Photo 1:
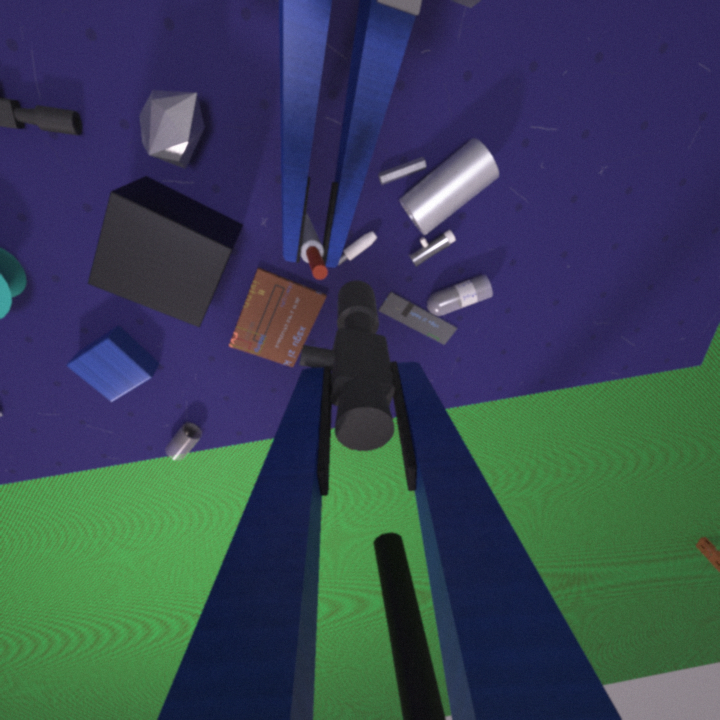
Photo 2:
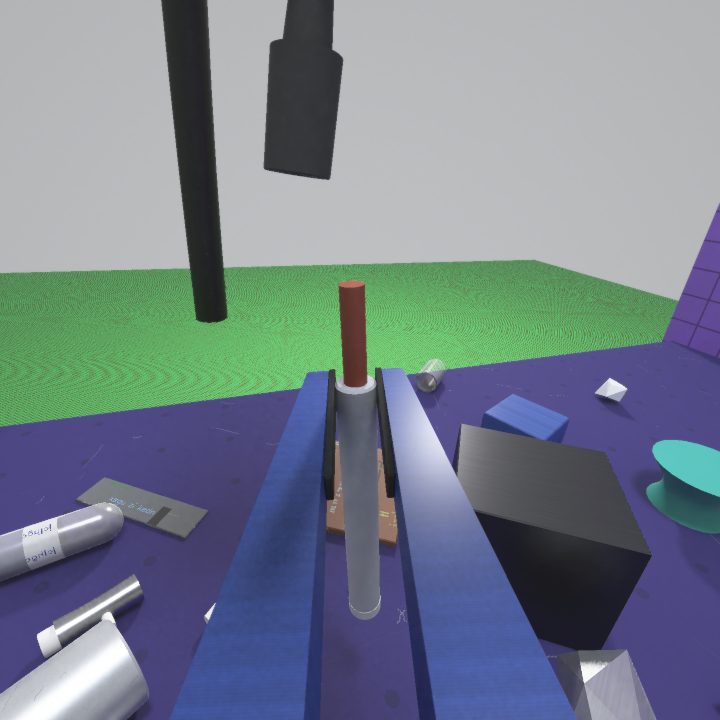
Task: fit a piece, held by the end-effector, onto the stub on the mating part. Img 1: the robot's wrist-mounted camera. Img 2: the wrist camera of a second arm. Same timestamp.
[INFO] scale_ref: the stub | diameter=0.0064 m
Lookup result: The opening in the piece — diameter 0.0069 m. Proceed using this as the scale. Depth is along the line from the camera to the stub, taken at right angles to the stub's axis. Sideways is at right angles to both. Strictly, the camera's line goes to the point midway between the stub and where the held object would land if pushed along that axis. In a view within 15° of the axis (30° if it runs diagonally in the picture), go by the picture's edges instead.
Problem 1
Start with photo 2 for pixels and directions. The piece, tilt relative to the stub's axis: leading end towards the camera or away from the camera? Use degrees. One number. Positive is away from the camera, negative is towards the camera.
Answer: -3
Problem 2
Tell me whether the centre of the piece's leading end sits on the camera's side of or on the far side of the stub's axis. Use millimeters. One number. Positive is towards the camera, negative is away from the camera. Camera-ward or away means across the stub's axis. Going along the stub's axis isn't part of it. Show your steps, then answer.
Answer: Photo 2: leading end at (297, 174), stub at (351, 284)
Photo 1: leading end at (356, 297), stub at (320, 272)
Let g be the gap along the axis, d the offset away from photo 2's camera, and s the offset to the right in photo 2
s ≈ -10.6 mm
In photo 2 it looks 23.2 mm out along the axis: 0.97 g + 0.25 d + 0.01 s = 23.2
In photo 1 it looks 13.4 mm out along the axis: 0.38 g + 0.83 d - 0.42 s = 13.4
Solving: g = 24.1 mm, d = -0.2 mm
Answer: 0.2
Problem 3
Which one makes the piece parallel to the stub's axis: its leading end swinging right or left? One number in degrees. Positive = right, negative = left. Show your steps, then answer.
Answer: Leading end at (297, 174)
20 mm back along its center line: (306, 61)
If it were straight, that would be at (286, 59)
The difference has a component of 19.1 px right
At about 5.23 px/mm, that's 19.1 / 5.23 = 3.7 mm
Its tail end leans asin(3.7 / 20) = 11° that way, so its leading end points left
Answer: 11
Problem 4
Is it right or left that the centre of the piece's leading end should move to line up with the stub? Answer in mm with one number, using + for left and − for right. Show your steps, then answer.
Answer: Leading end at (297, 174), stub at (351, 284)
Gap along the axis ≈ 24.2 mm
Pushed straight on, it lands at (307, 286)
Its miss has a component of 44.2 px left
Scale that way ≈ 4.19 px/mm
Offset = 44.2 / 4.19 = 10.5 mm
Answer: -10.5
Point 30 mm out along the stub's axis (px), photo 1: (331, 302)
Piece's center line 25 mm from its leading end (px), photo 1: (358, 330)
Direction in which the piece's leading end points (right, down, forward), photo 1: [-0.02, -0.56, 0.83]
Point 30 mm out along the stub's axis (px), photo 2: (345, 141)
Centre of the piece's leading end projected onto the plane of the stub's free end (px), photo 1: (344, 274)
